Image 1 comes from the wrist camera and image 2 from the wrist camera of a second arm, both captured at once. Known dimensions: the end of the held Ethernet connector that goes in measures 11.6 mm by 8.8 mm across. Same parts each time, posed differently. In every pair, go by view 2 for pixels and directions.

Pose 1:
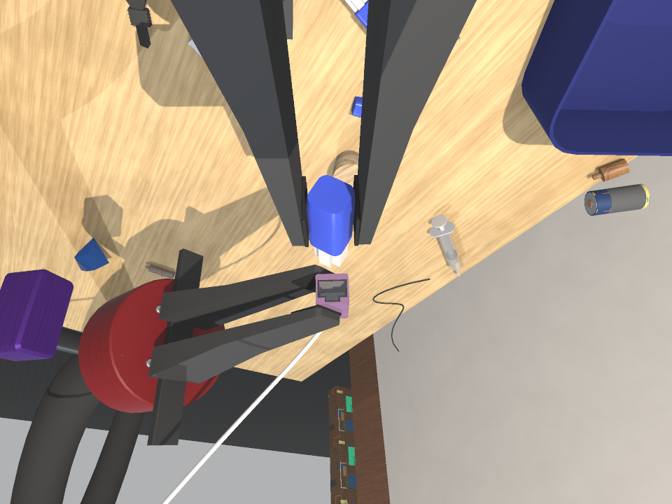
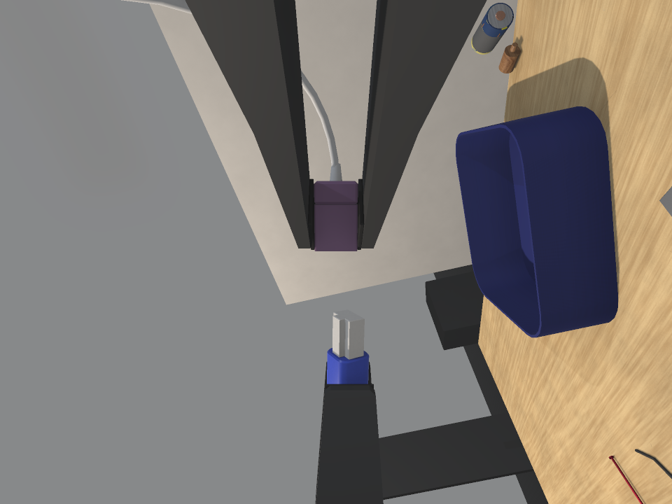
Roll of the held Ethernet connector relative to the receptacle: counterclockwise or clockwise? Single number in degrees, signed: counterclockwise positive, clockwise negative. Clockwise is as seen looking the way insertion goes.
-31

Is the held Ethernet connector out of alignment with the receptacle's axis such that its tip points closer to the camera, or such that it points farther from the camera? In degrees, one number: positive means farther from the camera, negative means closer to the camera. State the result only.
-1

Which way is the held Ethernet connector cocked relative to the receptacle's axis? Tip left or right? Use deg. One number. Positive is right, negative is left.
+1

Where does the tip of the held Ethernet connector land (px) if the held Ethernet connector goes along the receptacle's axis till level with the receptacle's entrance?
(349, 247)

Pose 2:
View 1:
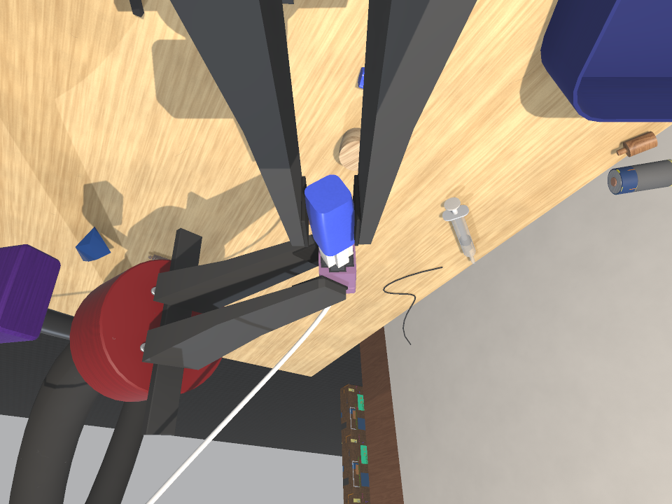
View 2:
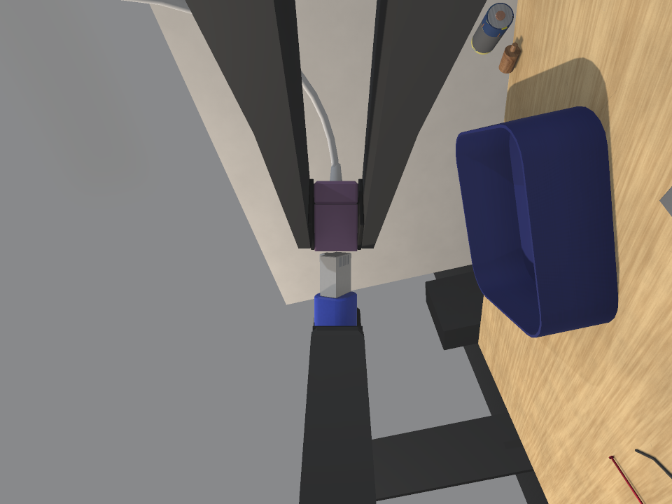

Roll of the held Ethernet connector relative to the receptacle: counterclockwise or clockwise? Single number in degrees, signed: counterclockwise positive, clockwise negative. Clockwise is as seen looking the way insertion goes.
+29

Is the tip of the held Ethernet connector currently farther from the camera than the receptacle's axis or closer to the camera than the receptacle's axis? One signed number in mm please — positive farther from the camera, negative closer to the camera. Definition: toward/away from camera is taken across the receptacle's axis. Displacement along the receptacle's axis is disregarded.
0.0

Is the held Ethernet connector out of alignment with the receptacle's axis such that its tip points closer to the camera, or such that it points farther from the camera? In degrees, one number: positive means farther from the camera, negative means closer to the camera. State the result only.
+2

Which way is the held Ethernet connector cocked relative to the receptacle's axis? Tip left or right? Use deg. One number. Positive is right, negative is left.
0

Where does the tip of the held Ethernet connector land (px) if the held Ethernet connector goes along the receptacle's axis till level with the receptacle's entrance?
(336, 247)

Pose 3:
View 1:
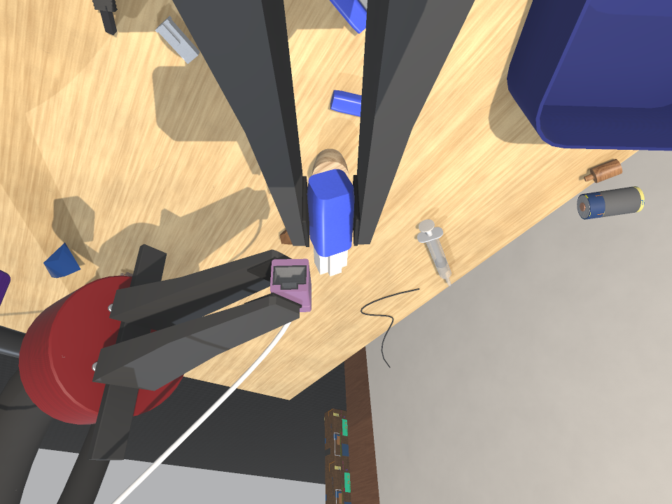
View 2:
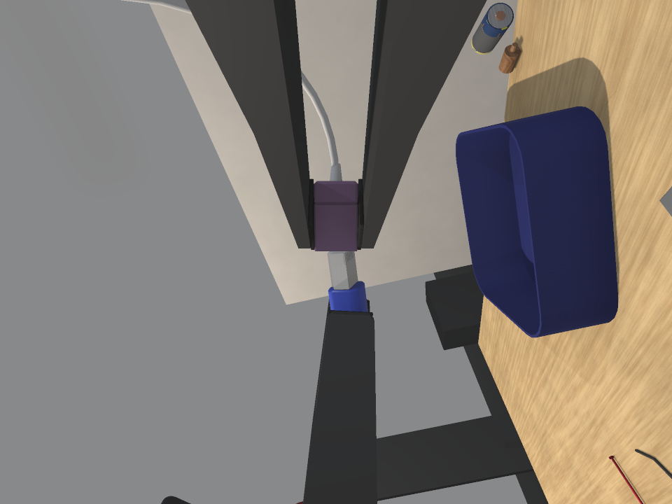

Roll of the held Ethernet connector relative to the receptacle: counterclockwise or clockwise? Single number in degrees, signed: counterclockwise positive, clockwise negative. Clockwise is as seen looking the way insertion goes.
+21

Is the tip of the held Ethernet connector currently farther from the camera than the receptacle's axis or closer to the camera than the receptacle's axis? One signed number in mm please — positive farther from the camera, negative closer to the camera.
+16.9

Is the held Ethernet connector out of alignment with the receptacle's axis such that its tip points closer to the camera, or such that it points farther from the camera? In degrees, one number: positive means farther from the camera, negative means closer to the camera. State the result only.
-1

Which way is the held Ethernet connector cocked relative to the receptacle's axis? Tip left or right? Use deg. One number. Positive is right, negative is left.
-7

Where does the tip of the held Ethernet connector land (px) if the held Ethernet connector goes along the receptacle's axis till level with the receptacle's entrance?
(341, 240)

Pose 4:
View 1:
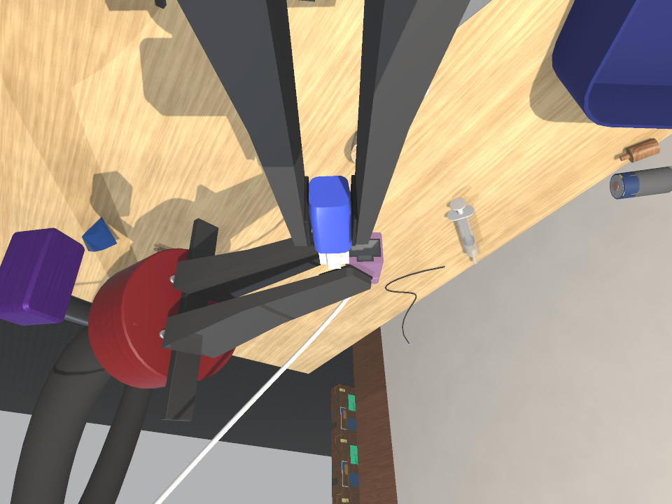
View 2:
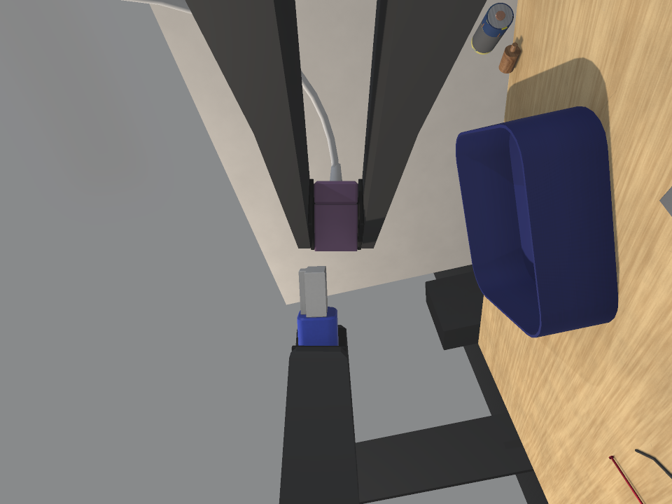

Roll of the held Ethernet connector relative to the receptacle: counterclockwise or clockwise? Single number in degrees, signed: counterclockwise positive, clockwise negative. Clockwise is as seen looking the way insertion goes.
+1

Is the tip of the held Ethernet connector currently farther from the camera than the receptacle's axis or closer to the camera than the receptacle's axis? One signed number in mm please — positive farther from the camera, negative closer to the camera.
-12.8

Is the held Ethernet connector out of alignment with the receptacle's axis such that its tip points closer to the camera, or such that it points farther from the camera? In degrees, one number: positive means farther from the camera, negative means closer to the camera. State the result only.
+2

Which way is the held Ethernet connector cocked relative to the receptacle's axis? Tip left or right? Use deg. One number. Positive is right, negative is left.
-2

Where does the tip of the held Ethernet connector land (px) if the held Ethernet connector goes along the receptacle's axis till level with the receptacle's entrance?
(315, 254)

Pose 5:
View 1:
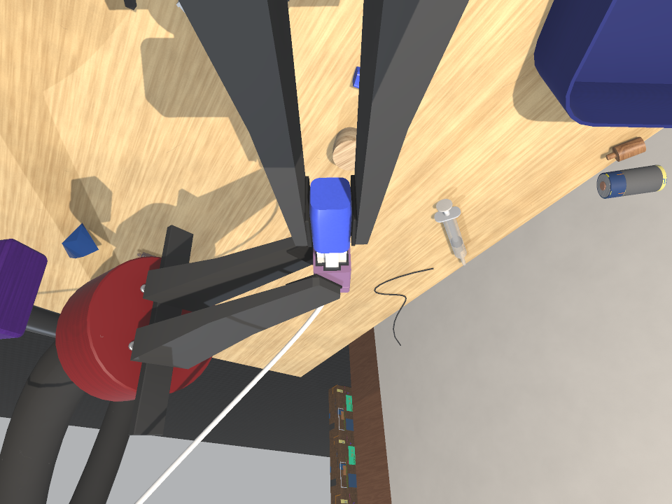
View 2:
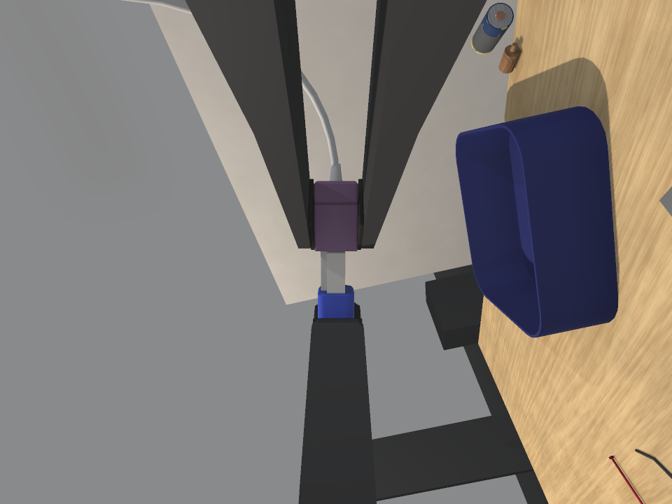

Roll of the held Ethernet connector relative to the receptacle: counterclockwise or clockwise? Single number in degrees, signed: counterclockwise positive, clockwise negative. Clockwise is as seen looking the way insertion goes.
0

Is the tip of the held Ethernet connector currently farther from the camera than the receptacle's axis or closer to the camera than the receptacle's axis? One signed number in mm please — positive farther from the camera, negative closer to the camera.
0.0

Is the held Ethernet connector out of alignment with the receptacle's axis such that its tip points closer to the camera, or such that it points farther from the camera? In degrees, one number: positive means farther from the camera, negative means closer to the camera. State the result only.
0

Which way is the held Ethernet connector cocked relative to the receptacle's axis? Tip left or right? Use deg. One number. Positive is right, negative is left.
0

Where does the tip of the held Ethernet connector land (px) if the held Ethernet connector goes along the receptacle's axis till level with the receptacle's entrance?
(335, 247)
